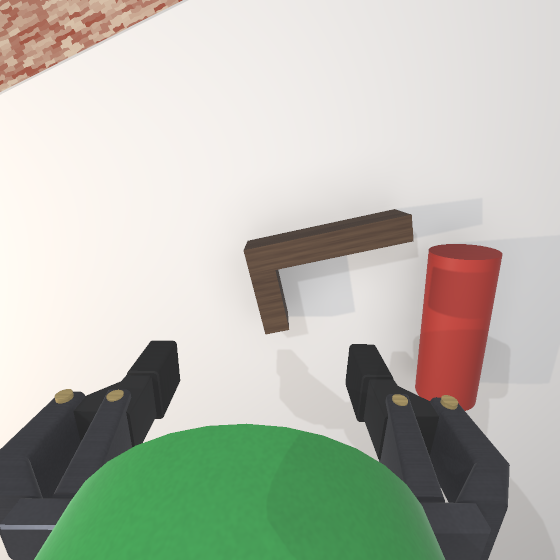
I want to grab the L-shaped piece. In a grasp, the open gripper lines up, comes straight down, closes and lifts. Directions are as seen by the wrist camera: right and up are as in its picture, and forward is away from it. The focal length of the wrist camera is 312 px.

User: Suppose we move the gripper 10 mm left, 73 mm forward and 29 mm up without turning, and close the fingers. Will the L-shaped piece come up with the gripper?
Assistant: Yes.

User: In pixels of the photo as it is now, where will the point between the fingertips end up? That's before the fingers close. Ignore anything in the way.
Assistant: [253, 288]
